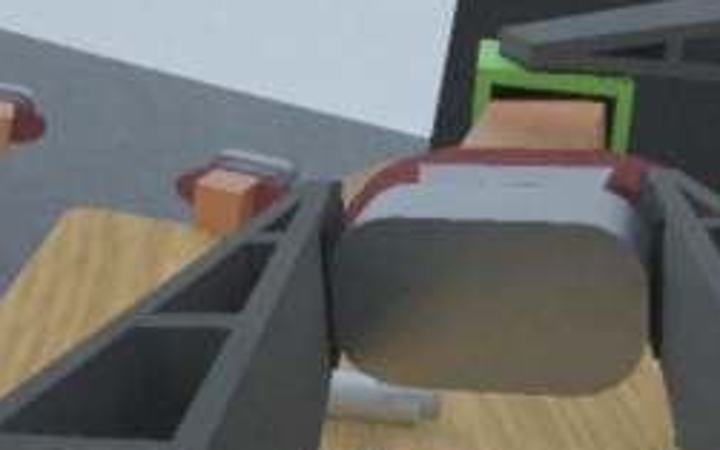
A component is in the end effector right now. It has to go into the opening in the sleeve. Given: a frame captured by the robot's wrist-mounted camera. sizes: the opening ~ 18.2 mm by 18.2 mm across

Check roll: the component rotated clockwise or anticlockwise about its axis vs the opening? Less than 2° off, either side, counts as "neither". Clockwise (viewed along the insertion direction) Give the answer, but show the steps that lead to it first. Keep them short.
Across its tip, its midline runs from (495, 154) to (601, 155)
Matched to the opening, that would run from (495, 147) to (601, 162)
So it's rolled about 7° anticlockwise
Final answer: anticlockwise
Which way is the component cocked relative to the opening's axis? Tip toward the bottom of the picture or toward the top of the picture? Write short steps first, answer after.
Tip at (548, 155)
50 mm back along its center line: (498, 278)
If it were straight, that would be at (565, 248)
The difference has a component of 31.8 px toward the bottom of the picture
At about 8.23 px/mm, that's 31.8 / 8.23 = 3.9 mm
Its rear end leans asin(3.9 / 50) = 4° that way, so its tip points toward the top of the picture
Final answer: up
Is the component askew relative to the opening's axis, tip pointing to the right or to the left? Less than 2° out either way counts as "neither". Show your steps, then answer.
Tip at (548, 155)
50 mm back along its center line: (498, 278)
If it were straight, that would be at (565, 248)
The difference has a component of 66.3 px to the left
At about 8.69 px/mm, that's 66.3 / 8.69 = 7.6 mm
Its rear end leans asin(7.6 / 50) = 9° that way, so its tip points to the right
Final answer: right
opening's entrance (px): (547, 152)
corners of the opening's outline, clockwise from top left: (495, 89), (611, 101), (597, 213), (483, 201)
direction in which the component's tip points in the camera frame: [0.19, -0.18, 0.97]
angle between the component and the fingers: 10°
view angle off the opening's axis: 12°
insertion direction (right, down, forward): [0.04, -0.11, 0.99]
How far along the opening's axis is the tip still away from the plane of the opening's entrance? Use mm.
Unclear from nearly end-on: about 0 to 8 mm. A look from the side would settle it.
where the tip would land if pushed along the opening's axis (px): (547, 151)
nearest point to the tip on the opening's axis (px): (547, 155)
